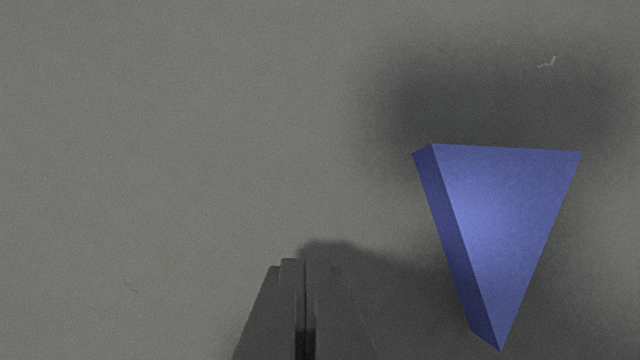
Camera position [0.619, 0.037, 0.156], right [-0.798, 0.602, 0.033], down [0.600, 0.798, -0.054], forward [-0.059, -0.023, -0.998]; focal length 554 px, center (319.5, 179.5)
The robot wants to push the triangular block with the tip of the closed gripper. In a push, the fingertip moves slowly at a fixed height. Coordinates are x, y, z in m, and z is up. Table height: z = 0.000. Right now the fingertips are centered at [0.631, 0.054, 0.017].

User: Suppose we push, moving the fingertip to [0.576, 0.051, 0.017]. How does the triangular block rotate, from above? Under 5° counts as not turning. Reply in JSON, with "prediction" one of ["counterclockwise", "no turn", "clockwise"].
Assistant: {"prediction": "clockwise"}
